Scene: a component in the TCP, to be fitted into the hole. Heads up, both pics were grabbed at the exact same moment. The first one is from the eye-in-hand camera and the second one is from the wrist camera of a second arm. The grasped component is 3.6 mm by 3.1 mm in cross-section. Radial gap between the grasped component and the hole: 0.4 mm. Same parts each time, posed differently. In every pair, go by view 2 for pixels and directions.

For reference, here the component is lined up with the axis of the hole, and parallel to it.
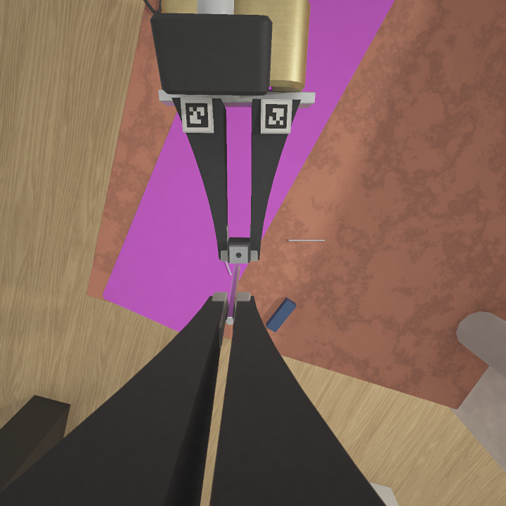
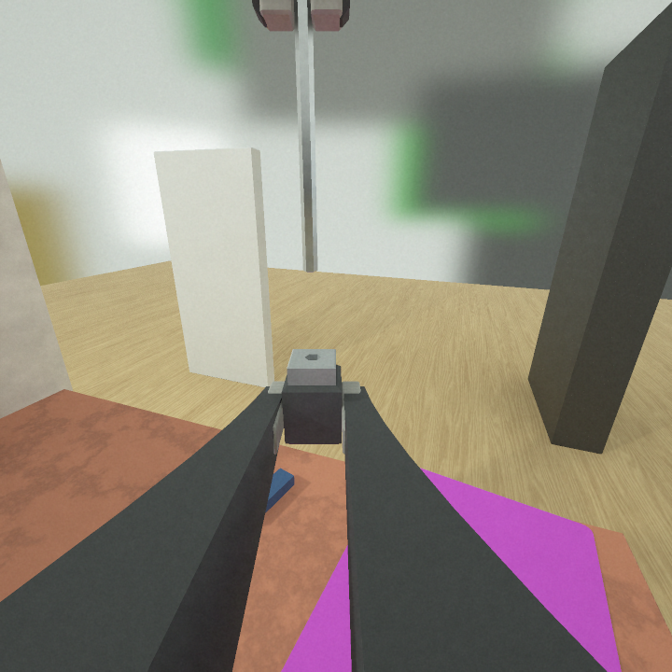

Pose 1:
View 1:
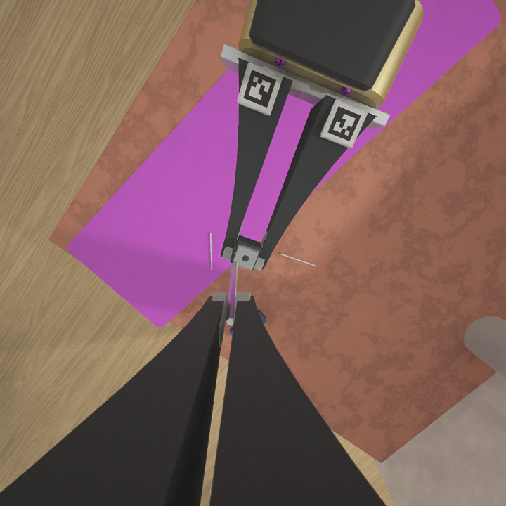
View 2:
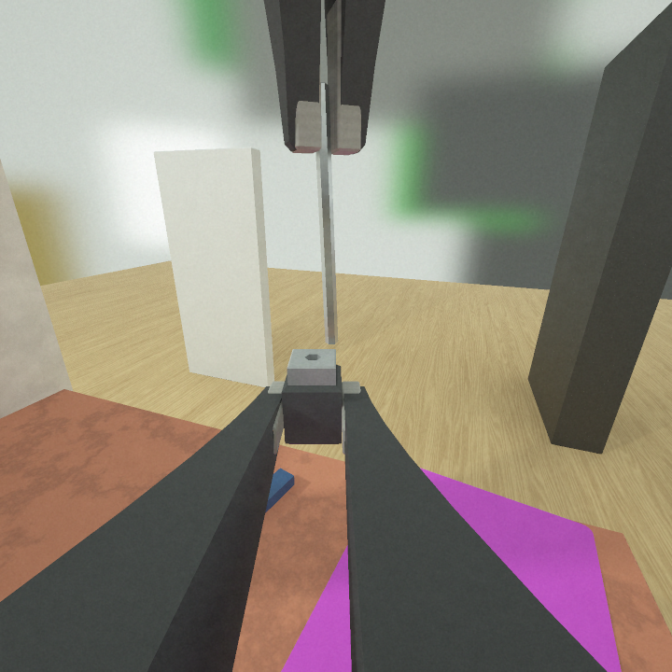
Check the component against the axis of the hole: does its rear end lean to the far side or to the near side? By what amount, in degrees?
far side, 1°
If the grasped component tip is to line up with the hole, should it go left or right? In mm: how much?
left, 5 mm
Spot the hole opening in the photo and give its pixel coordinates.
(312, 357)

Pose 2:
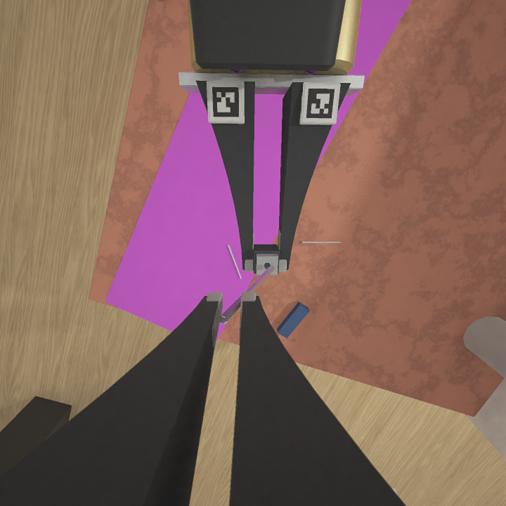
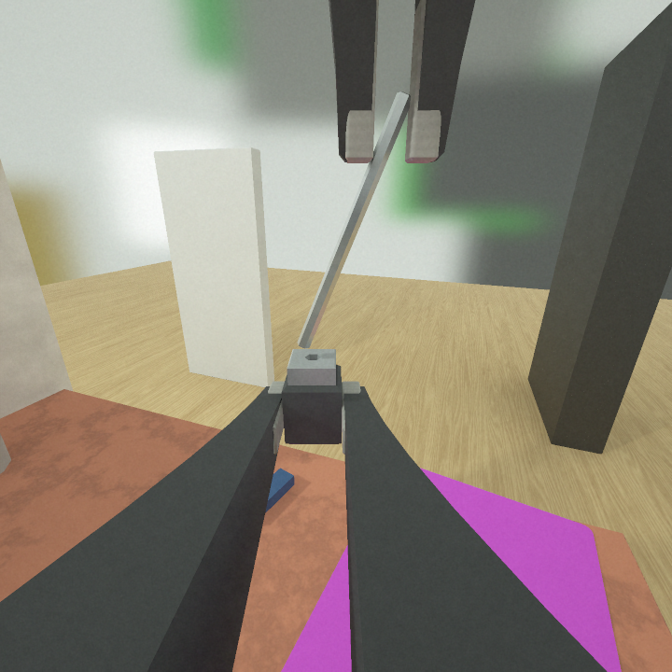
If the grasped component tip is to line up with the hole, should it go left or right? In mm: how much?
right, 3 mm
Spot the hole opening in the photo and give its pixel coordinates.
(312, 357)

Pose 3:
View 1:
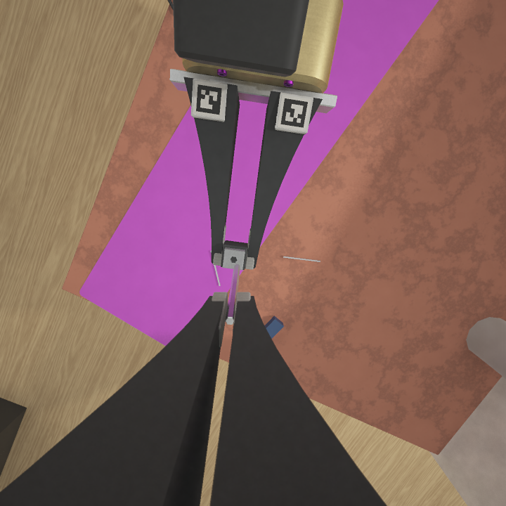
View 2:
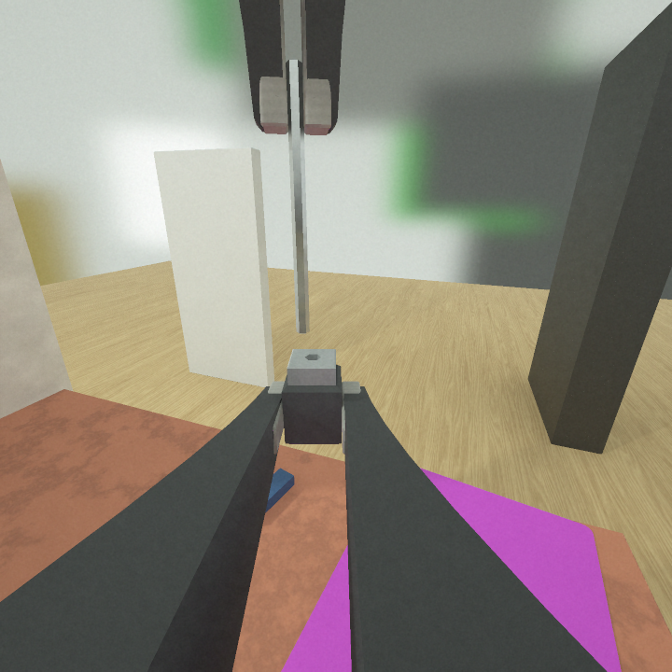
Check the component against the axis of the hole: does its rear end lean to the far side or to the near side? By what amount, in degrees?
far side, 4°
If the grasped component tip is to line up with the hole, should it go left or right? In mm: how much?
right, 2 mm
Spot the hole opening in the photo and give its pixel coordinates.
(312, 357)

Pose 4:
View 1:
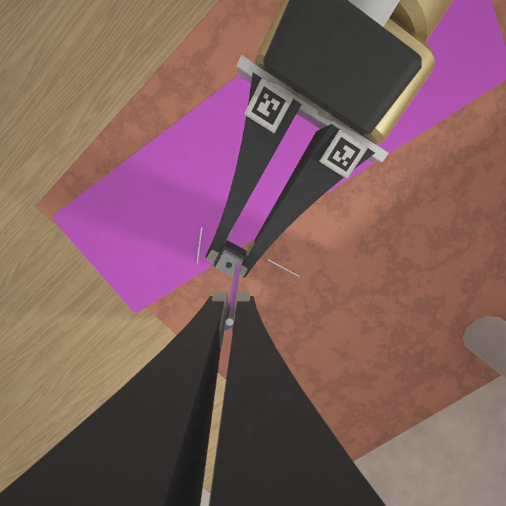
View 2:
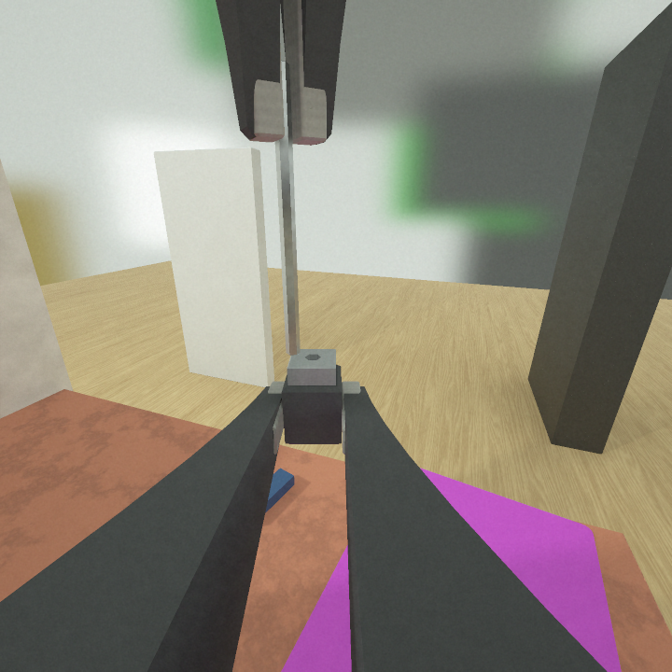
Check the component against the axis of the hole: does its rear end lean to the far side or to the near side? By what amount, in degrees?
far side, 1°
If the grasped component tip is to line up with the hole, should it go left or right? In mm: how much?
right, 5 mm
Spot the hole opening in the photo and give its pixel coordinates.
(312, 357)
